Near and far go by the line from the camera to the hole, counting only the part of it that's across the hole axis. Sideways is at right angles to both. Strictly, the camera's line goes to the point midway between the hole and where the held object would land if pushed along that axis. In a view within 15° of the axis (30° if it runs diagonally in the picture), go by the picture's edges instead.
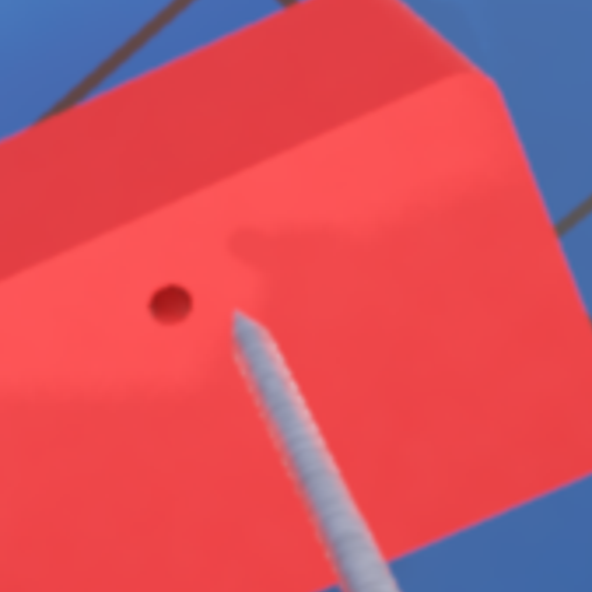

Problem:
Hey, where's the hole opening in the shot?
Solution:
(170, 305)

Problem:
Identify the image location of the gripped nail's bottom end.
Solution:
(235, 312)

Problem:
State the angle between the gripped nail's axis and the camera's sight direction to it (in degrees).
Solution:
32°

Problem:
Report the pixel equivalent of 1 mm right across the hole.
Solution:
11.4

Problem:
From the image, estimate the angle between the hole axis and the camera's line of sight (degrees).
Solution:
29°

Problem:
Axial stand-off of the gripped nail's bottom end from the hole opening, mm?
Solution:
18.8 mm

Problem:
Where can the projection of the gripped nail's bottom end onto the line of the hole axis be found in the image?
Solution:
(227, 406)

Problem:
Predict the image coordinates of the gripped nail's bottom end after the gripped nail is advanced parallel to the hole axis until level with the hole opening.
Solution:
(177, 218)

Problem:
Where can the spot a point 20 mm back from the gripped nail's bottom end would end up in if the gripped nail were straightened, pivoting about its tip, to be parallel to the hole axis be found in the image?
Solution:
(312, 436)

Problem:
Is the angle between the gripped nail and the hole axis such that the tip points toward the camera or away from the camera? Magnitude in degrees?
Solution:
toward, 2°

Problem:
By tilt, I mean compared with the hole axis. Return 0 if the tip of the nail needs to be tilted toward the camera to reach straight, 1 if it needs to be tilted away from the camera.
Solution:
1

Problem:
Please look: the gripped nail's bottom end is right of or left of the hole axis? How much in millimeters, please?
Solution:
right, 4.3 mm

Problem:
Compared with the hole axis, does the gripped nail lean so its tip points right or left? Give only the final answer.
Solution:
right

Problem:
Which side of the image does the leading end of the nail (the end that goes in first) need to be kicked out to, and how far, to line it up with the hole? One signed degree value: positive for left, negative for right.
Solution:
3°

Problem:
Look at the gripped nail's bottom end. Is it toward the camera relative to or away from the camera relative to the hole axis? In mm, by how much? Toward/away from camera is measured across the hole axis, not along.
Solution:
toward, 7.0 mm

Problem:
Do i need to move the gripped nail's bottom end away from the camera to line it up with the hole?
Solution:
yes

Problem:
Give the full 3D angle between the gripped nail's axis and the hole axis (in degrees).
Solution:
4°
